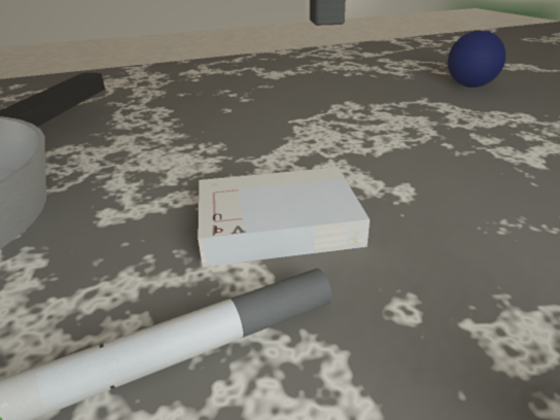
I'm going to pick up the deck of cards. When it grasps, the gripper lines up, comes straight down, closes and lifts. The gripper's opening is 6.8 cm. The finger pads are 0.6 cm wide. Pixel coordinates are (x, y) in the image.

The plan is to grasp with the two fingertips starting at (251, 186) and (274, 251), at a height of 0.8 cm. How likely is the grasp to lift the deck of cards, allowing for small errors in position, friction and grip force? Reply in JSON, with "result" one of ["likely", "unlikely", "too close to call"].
{"result": "likely"}
